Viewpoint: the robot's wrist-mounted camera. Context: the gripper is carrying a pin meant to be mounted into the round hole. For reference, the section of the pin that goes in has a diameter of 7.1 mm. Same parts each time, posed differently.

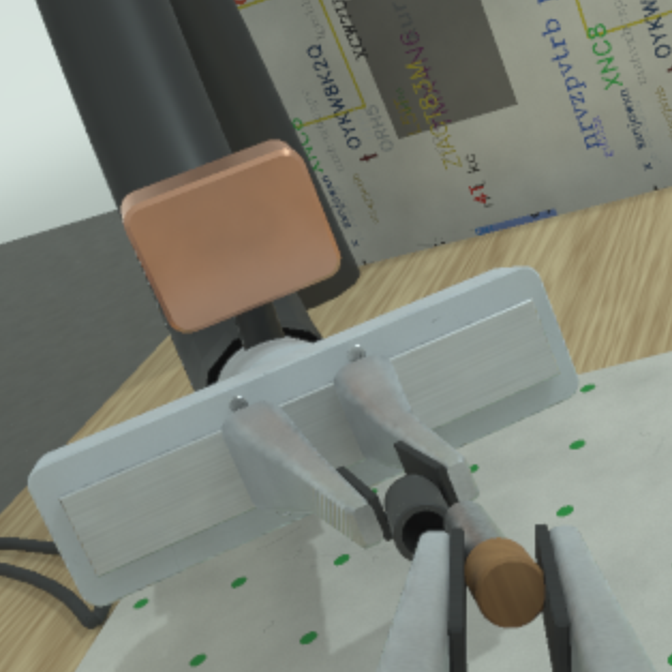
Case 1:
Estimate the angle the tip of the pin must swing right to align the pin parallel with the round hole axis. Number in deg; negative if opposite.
0

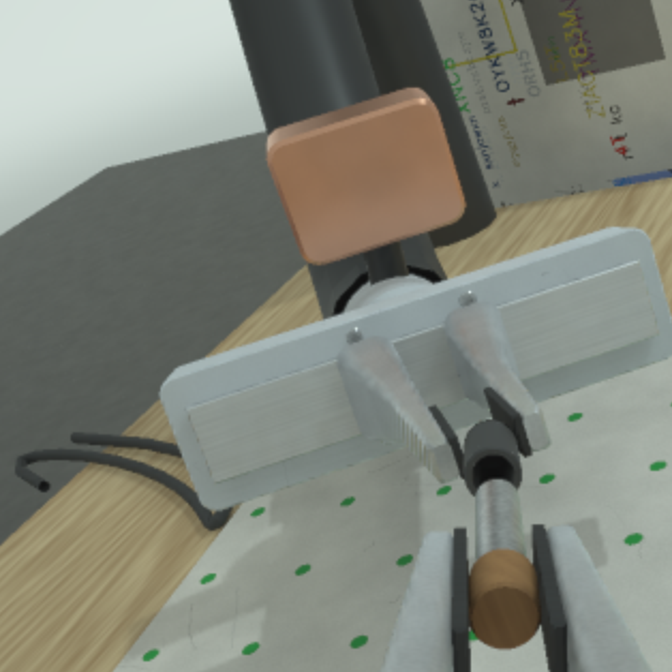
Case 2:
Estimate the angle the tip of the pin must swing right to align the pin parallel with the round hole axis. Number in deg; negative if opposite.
0

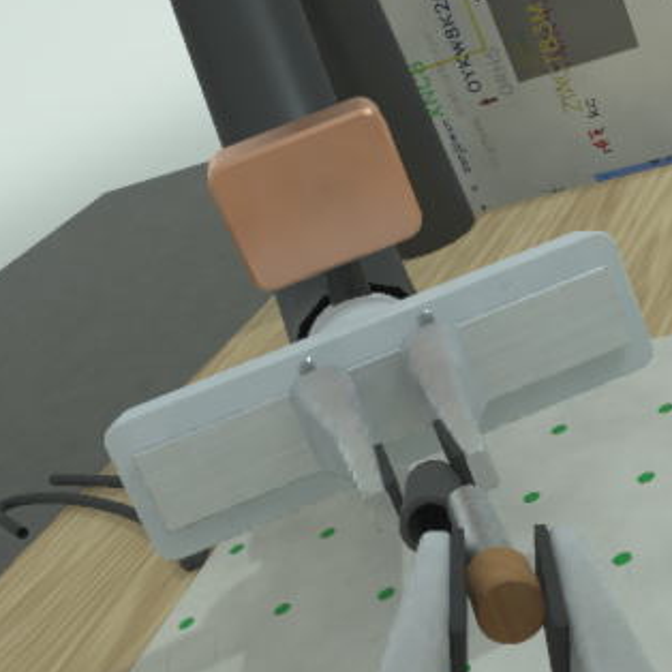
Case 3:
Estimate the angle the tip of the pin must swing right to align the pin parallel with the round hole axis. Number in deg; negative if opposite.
6

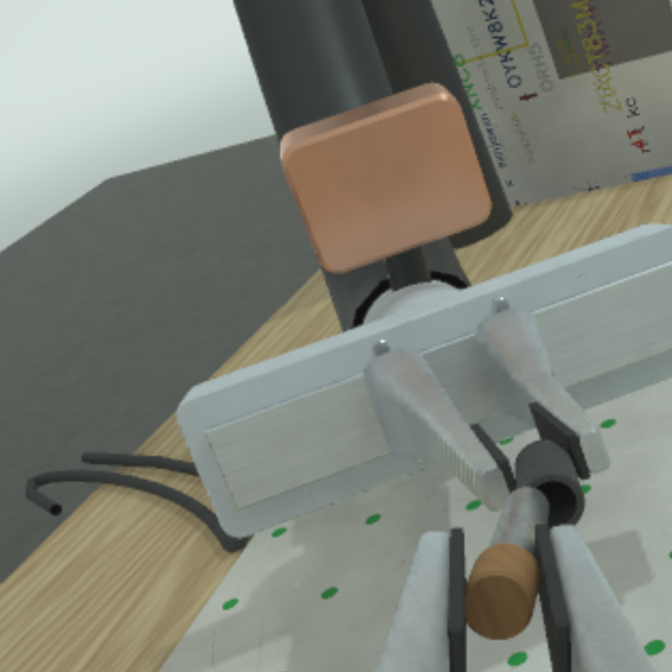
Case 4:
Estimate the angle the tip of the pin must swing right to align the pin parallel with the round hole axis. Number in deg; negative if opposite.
-7

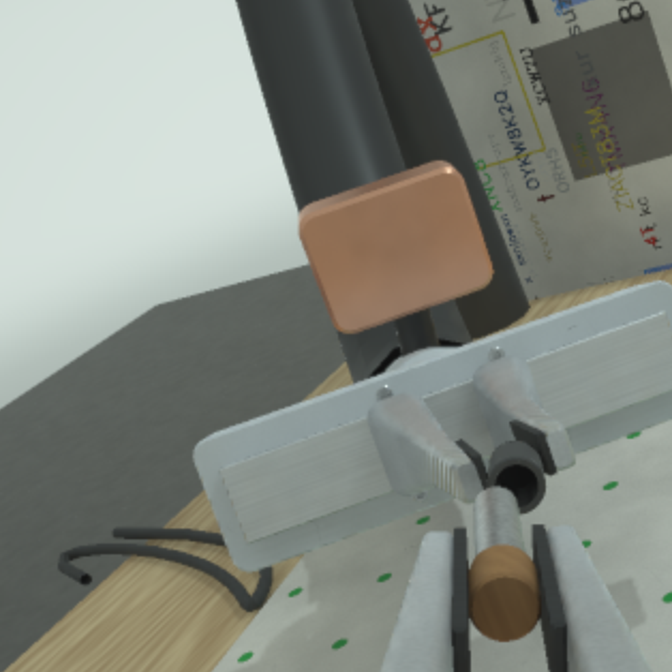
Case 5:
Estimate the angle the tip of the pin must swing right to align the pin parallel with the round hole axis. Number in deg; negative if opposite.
2

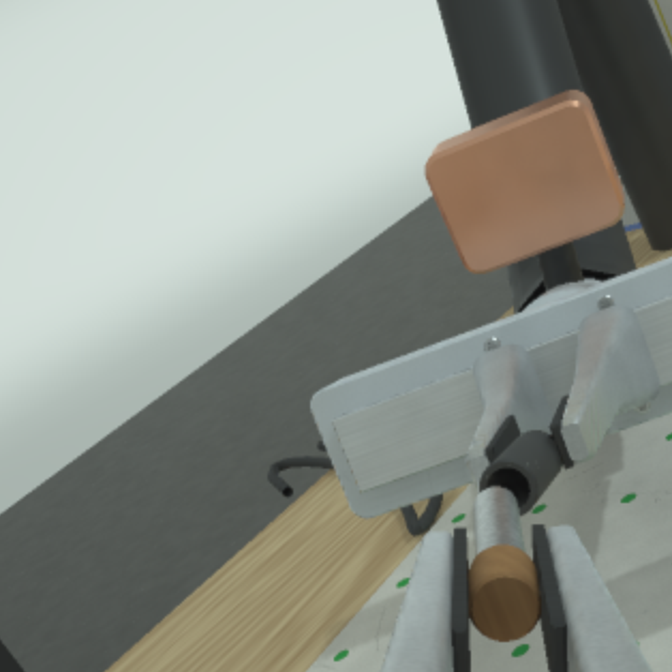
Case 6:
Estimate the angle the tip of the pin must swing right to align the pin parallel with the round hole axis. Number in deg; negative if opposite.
15
